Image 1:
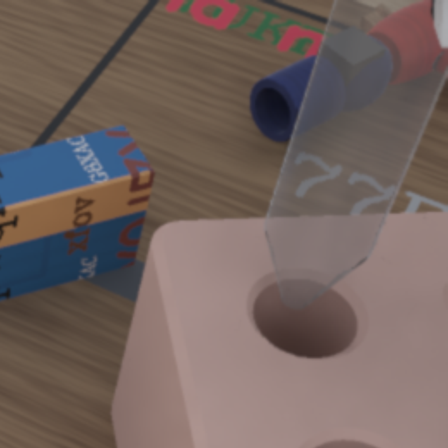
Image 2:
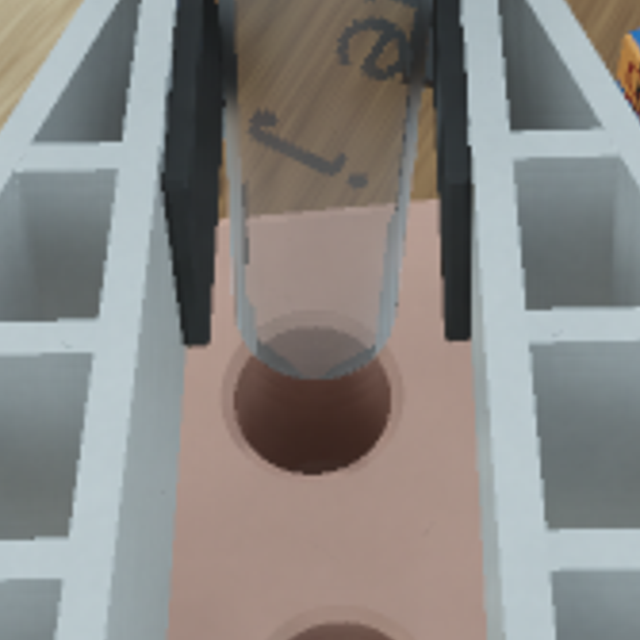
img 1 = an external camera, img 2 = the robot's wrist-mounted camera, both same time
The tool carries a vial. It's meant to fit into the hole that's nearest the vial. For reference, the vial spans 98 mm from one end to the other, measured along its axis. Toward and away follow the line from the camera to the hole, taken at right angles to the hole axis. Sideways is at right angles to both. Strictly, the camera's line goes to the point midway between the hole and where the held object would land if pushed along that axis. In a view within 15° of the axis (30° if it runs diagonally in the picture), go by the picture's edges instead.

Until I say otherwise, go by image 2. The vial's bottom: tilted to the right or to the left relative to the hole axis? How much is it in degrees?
3° left

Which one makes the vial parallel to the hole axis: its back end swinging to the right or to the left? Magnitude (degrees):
3° left

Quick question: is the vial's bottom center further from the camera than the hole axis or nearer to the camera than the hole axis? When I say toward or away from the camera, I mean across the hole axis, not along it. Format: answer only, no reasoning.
further

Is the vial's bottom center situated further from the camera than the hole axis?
yes
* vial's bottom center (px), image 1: (294, 300)
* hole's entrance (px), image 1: (307, 312)
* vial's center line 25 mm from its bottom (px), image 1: (338, 180)
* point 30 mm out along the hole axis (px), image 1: (364, 176)
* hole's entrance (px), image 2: (312, 394)
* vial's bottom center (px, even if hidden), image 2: (313, 361)
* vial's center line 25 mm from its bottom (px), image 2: (316, 258)
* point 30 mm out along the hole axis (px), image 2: (300, 275)
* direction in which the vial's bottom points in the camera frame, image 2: [-0.01, 0.50, 0.87]
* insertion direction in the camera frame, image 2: [0.04, 0.49, 0.87]
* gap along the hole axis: 2.7 mm
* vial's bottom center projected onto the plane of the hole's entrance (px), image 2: (314, 370)
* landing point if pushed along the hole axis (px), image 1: (290, 310)

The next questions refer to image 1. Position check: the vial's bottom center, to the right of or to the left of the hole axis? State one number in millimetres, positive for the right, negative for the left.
-2.5

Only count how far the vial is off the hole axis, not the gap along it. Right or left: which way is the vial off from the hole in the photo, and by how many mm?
Left, 2.5 mm
